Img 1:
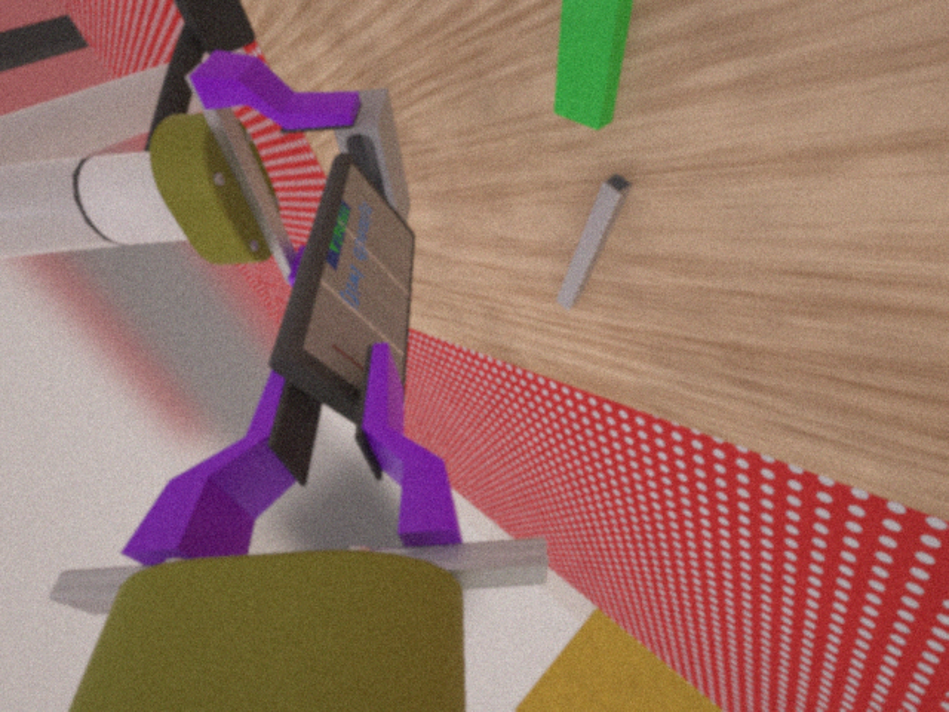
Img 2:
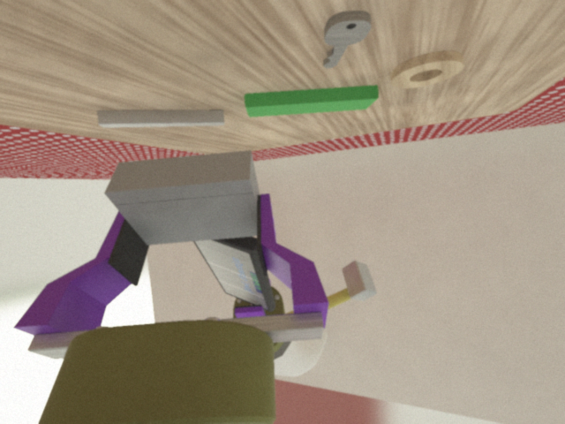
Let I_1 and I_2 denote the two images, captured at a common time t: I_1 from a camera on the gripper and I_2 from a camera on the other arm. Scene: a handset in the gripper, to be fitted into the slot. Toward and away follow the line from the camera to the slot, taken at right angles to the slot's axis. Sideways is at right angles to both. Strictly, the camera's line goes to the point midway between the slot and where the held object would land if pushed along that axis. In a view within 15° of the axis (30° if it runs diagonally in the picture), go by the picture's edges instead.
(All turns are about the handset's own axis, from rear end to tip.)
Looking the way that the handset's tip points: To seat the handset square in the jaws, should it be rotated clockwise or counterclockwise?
clockwise
